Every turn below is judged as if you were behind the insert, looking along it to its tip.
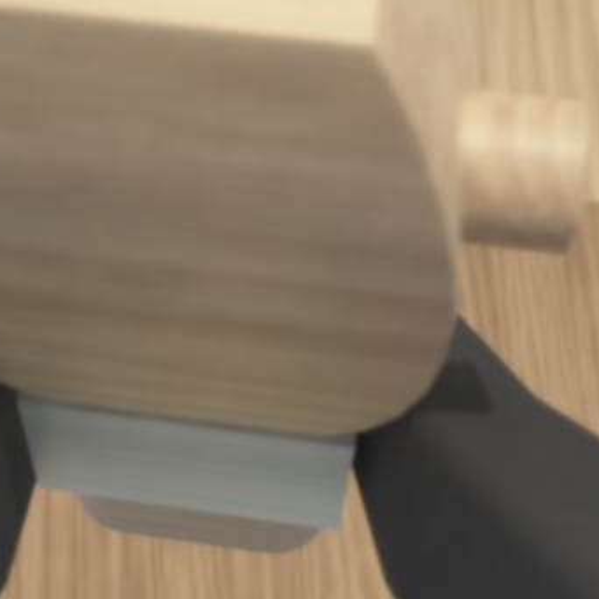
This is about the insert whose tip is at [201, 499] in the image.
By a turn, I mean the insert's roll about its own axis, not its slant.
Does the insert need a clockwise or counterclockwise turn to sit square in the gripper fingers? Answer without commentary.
counterclockwise
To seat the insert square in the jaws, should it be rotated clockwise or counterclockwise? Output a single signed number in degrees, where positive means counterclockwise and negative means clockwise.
9
